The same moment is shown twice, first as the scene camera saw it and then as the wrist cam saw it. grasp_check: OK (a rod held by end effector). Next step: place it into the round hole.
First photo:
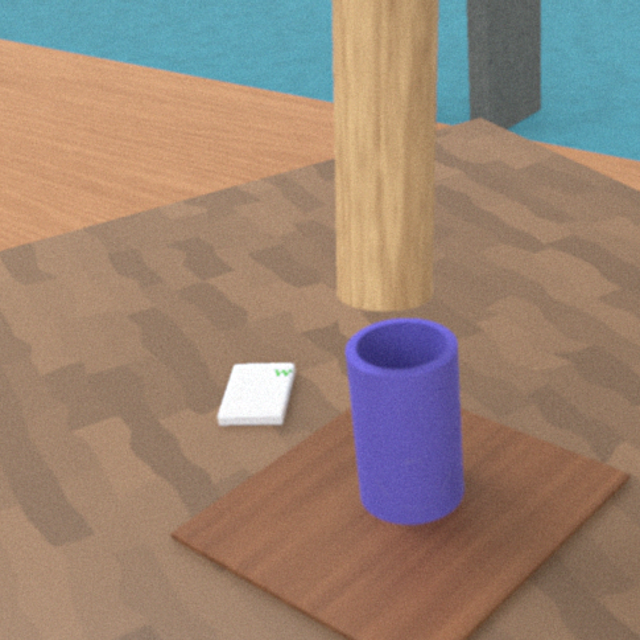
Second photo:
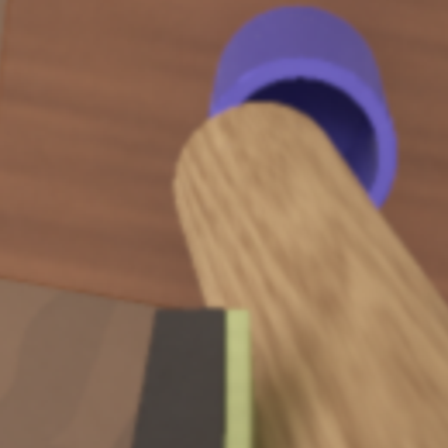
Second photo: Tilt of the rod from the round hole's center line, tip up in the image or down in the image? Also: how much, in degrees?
0°
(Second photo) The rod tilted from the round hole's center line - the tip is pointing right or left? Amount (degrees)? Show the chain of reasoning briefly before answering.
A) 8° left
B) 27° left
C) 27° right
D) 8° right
Tip at [258, 186]
50 mm back along its center line: [339, 351]
If it were straight, that would be at [248, 353]
The difference has a component of 90.7 px right
At about 12.58 px/mm, that's 90.7 / 12.58 = 7.2 mm
Its rear end leans asin(7.2 / 50) = 8° that way, so its tip points left
=> A
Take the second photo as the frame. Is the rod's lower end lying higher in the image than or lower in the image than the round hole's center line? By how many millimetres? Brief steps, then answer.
Tip at [258, 186], round hole at [300, 156]
Gap along the axis ≈ 13.8 mm
Pushed straight in, it lands at [260, 155]
Its miss has a component of 1.5 px up in the image
Scale that way ≈ 8.53 px/mm
Offset = 1.5 / 8.53 = 0.2 mm
=> 0.2 mm higher
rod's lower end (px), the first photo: [384, 293]
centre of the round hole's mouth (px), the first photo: [401, 345]
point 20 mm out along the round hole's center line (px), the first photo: [394, 254]
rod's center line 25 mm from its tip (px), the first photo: [385, 163]
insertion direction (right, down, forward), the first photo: [0.07, 0.84, 0.54]
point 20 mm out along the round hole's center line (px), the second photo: [301, 203]
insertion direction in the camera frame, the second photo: [-0.05, -0.41, 0.91]
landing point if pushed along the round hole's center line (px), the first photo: [389, 356]
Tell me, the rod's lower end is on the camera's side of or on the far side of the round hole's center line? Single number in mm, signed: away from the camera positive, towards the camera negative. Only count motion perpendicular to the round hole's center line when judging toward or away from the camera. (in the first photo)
-3.9
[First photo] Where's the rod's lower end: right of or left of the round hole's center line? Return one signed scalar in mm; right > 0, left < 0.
-2.5
